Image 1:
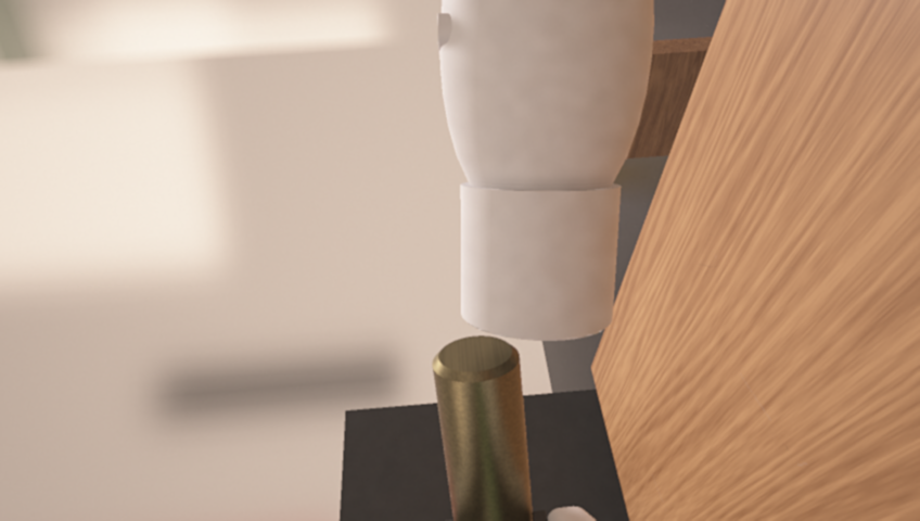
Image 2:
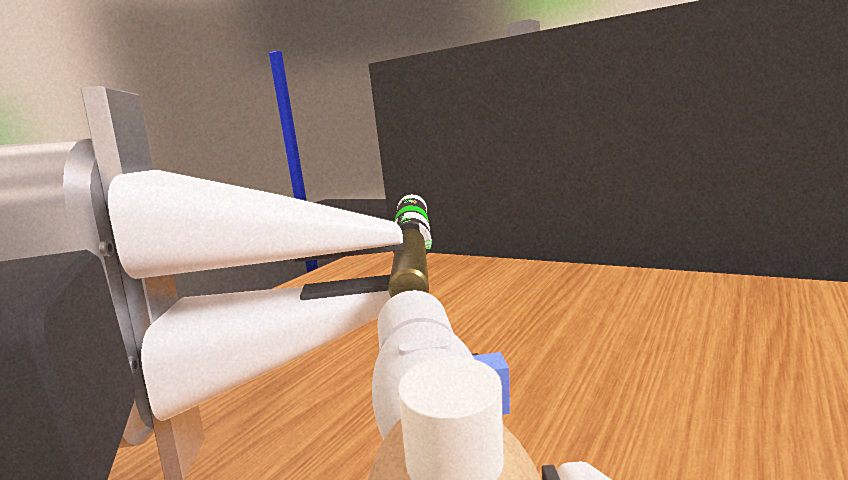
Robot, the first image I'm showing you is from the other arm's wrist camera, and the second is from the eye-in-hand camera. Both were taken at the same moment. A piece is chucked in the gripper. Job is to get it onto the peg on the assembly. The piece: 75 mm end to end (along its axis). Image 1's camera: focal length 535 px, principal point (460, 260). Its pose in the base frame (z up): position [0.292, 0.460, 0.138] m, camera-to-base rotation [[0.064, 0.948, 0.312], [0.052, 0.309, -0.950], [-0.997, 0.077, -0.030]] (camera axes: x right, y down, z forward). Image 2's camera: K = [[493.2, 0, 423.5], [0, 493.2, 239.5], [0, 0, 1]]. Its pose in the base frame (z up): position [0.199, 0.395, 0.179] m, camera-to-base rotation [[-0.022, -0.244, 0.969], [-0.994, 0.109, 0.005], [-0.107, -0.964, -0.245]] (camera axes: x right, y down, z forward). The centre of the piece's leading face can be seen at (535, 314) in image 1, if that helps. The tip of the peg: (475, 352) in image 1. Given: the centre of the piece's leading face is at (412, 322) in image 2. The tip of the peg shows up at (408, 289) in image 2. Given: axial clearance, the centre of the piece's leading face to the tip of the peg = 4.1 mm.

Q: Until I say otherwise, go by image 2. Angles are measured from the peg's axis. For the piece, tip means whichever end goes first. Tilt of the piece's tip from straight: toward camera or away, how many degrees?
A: Toward, 6°

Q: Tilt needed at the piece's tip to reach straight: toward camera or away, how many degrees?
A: Away, 6°

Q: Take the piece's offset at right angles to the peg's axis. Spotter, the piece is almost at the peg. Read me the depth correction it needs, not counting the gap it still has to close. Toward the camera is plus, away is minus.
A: +7.7 mm

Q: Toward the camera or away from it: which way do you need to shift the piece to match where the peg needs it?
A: Toward

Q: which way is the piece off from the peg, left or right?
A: right

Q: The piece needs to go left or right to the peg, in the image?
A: Left
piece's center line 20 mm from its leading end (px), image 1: (540, 146)
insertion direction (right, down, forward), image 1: [0.11, 0.94, 0.31]
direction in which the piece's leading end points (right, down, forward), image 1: [0.00, 0.98, 0.21]
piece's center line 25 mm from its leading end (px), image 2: (424, 375)
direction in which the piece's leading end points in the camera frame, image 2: [-0.13, -0.30, 0.95]
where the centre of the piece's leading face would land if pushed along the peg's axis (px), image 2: (412, 316)
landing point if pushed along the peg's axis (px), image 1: (537, 344)

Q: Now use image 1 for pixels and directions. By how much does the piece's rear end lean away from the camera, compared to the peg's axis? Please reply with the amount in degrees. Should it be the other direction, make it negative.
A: 6

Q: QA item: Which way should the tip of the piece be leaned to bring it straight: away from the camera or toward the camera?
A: The tip should be leaned 6° away from the camera.

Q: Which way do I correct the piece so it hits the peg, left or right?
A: left

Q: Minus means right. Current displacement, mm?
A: -7.7 mm
